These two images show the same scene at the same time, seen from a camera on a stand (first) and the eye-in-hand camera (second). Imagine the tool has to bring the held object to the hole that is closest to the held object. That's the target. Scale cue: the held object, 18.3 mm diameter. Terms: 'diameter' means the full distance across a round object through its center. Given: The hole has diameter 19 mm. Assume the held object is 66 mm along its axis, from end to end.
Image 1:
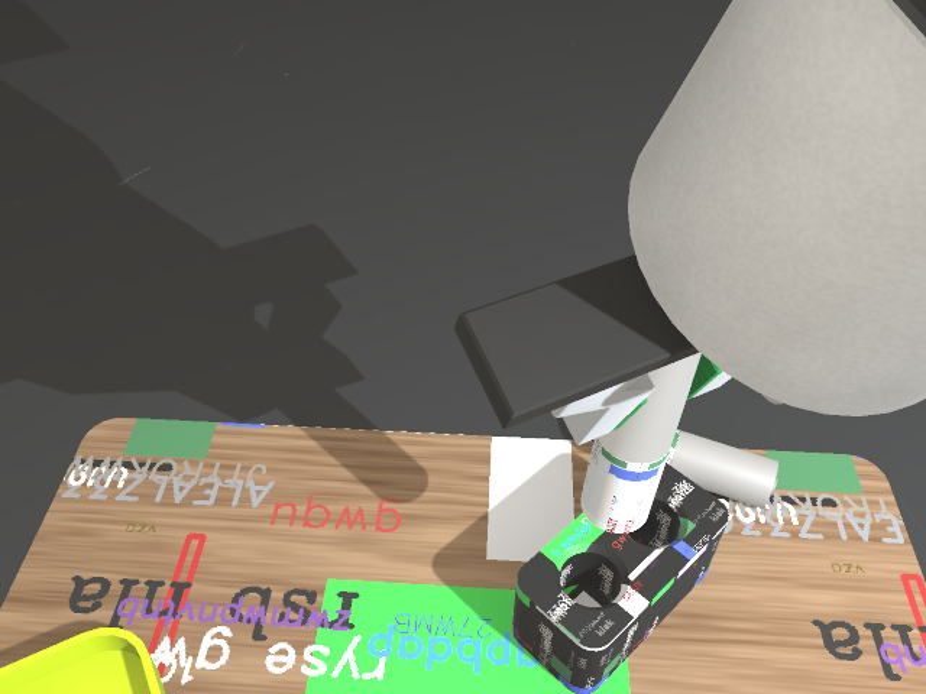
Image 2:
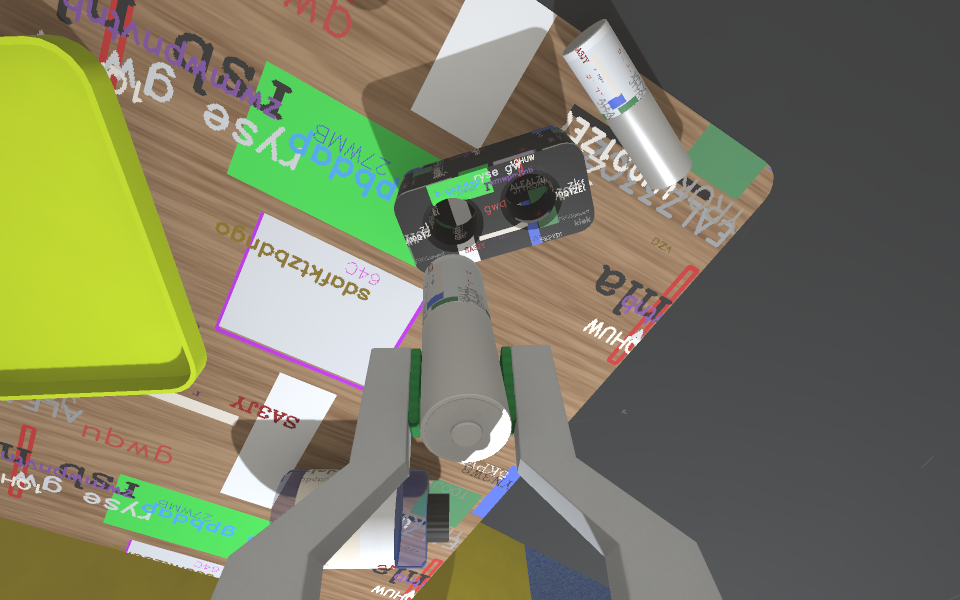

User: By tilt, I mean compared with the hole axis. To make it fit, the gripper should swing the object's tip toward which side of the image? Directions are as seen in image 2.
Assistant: Right
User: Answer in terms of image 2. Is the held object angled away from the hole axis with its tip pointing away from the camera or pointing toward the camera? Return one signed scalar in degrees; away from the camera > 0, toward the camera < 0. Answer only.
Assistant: 0
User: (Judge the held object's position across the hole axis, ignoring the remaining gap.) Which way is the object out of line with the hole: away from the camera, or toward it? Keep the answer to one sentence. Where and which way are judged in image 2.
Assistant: It is out of line away from the camera.
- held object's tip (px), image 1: (614, 505)
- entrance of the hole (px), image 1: (591, 575)
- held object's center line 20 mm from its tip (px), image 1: (627, 458)
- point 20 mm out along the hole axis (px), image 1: (599, 539)
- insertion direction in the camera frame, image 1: [0.00, 0.71, 0.71]
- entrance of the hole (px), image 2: (453, 224)
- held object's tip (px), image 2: (452, 280)
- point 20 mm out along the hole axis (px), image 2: (453, 245)
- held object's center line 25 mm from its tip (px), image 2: (456, 323)
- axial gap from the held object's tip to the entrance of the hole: 40 mm
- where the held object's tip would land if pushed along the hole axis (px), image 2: (453, 231)
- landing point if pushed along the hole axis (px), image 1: (596, 583)
